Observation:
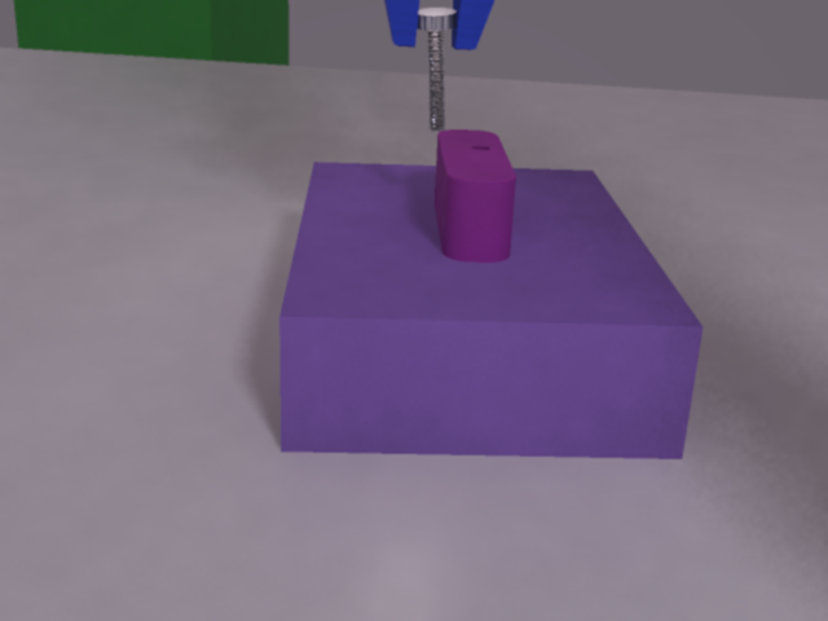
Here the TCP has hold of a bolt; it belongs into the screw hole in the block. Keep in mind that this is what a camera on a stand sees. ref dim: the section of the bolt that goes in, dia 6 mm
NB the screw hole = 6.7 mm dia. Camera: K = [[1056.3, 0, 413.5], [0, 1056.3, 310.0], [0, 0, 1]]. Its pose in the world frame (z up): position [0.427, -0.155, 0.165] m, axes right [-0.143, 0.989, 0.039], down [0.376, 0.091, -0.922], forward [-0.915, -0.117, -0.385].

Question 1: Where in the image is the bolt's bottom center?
[437, 129]
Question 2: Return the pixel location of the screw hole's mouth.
[480, 148]
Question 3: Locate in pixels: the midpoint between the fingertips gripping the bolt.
[433, 46]
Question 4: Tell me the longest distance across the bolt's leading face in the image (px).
16 px
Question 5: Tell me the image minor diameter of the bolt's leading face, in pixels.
5 px
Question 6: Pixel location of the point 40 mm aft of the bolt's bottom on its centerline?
[435, 16]
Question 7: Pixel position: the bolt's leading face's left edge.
[429, 129]
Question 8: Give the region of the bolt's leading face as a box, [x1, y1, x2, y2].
[429, 127, 445, 131]
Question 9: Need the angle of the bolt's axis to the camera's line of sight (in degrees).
73°
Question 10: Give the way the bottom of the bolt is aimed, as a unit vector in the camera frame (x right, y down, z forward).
[0.02, 0.89, 0.45]
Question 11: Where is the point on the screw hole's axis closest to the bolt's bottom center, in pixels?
[481, 131]
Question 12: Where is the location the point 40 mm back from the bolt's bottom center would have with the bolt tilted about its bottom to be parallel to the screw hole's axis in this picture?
[442, 15]
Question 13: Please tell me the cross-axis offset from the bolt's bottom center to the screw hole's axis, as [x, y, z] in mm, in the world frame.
[-2.3, 16.1, 0.0]
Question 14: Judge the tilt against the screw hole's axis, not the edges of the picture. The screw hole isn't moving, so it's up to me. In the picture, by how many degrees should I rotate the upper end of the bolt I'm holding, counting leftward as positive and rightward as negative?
-3°
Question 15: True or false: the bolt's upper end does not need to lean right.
false
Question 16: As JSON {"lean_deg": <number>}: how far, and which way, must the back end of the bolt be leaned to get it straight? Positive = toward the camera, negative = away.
{"lean_deg": -4}
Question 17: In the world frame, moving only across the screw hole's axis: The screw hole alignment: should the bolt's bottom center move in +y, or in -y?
+y
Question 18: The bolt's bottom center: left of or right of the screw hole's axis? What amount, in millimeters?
Left, 16 mm
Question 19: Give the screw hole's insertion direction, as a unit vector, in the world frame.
[0.00, 0.00, -1.00]
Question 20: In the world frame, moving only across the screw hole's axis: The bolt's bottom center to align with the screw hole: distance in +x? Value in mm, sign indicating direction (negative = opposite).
-2
